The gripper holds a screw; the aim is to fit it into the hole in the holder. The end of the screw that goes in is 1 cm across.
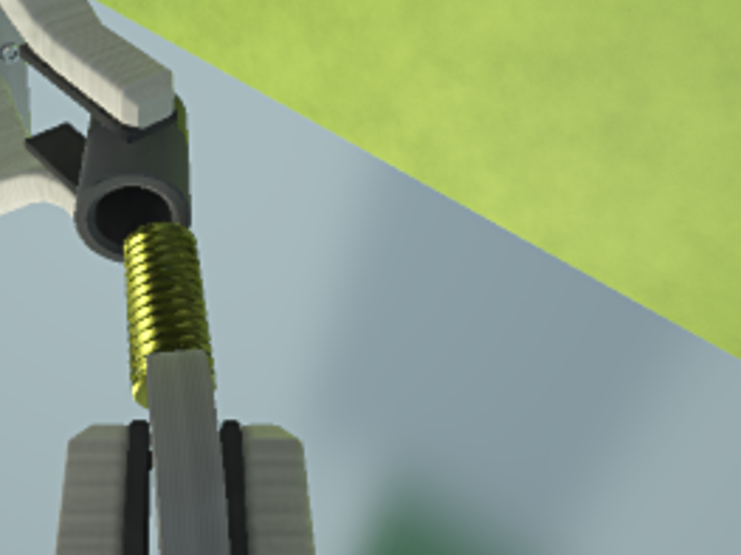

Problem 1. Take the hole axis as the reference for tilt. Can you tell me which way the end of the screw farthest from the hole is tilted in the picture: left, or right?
Right

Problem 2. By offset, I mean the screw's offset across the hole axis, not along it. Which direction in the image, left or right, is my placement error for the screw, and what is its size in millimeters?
Right, 4 mm

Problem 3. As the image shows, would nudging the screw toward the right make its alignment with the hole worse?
Yes

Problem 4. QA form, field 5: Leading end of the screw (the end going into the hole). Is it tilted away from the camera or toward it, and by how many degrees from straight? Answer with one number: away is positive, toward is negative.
-11°

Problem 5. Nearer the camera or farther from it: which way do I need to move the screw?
Nearer the camera.

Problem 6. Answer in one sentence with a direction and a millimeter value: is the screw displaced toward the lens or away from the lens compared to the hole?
It is displaced 2 mm away from the lens.

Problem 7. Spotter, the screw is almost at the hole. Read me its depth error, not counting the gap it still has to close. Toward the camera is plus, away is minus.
-2 mm
